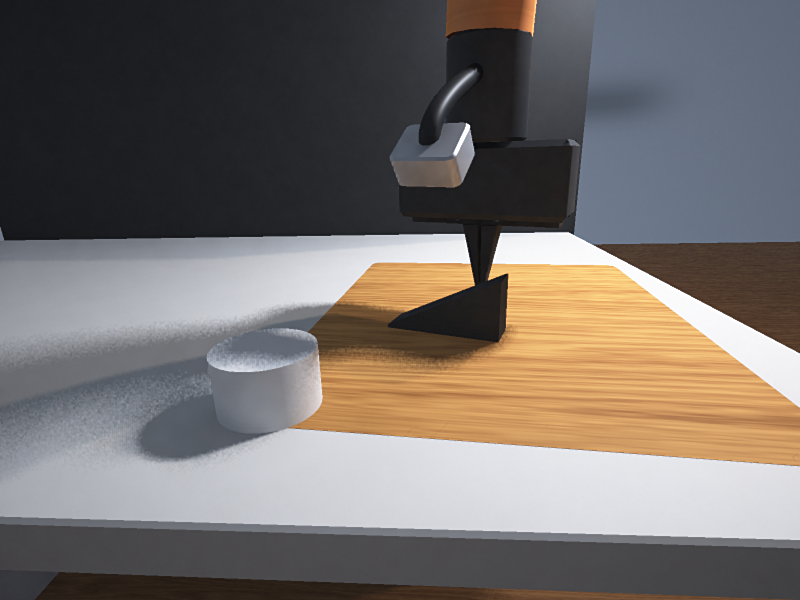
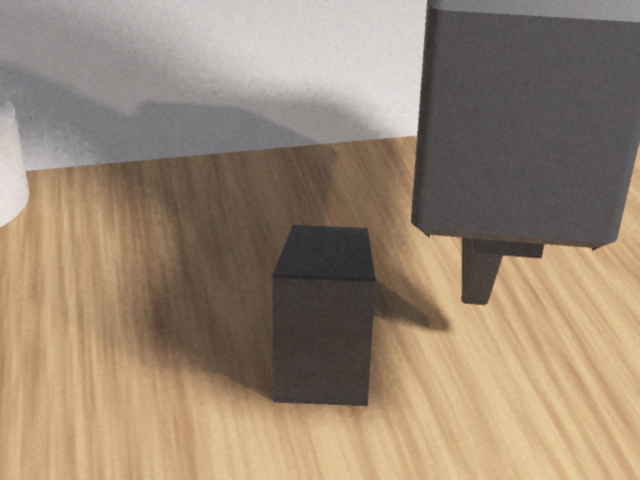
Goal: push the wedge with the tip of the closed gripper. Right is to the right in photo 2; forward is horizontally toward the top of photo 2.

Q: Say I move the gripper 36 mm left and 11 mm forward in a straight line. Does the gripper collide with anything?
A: Yes
